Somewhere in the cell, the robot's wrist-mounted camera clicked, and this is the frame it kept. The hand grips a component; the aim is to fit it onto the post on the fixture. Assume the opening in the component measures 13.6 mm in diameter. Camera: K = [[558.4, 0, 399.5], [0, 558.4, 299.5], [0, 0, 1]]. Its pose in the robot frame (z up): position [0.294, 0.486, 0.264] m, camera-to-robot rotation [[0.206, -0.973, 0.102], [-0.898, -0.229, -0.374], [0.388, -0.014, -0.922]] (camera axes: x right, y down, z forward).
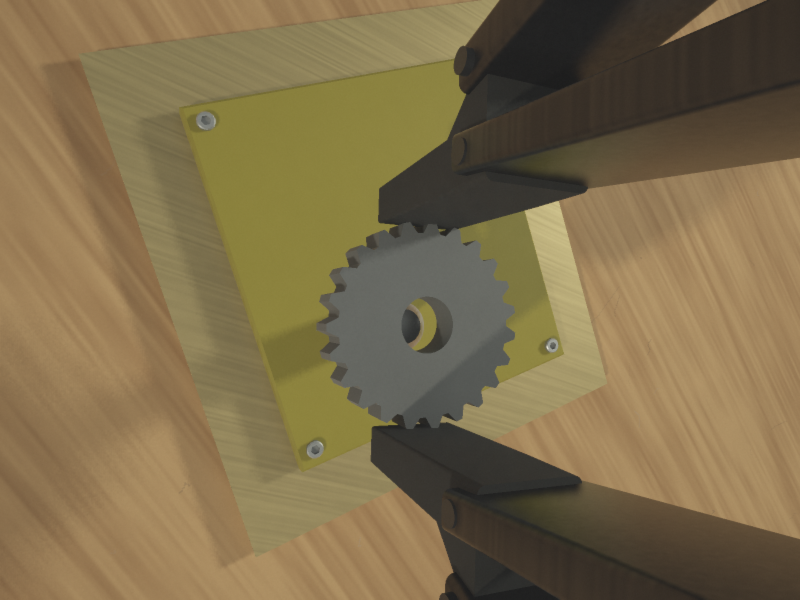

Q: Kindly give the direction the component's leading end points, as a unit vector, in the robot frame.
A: [0.00, -0.01, -1.00]
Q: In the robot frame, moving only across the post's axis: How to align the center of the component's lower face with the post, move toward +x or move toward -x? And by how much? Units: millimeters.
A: -x, 0.6 mm
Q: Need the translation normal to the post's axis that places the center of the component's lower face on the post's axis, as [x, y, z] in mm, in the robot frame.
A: [-0.6, -1.2, 0.0]
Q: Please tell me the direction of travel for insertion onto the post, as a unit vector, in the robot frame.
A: [0.00, 0.00, -1.00]
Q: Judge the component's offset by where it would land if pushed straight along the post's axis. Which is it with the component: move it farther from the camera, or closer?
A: Move it farther from the camera, 1.1 mm.
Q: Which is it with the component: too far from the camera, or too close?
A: Too close to the camera, 1.1 mm.
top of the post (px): (404, 326)
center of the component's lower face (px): (412, 324)
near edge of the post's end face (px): (388, 325)
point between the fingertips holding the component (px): (414, 325)
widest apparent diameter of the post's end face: 35 px
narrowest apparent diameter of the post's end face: 32 px
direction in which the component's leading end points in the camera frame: [-0.38, 0.01, 0.92]
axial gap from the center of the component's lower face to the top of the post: 7.3 mm
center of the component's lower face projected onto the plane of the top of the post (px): (401, 323)
